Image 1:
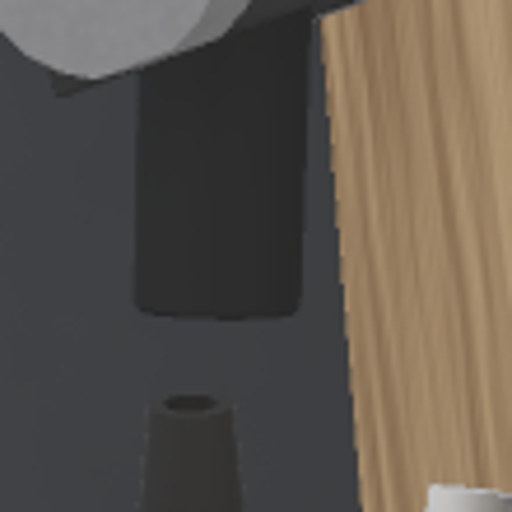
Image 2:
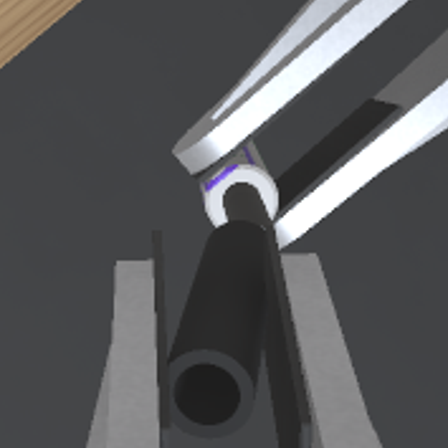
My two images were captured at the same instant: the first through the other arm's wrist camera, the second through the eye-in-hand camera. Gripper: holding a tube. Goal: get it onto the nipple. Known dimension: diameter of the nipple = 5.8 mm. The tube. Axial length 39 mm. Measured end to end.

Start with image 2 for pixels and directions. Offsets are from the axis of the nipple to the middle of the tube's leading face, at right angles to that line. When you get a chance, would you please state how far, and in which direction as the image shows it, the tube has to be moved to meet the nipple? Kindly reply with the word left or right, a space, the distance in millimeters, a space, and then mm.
right 2.4 mm
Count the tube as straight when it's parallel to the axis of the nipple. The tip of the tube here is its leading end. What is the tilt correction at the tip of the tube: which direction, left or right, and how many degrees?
Left, 10°
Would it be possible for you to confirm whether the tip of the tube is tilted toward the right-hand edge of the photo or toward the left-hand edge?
It is tilted toward the right-hand edge.
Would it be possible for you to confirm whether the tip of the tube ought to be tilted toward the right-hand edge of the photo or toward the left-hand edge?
It ought to be tilted toward the left-hand edge.
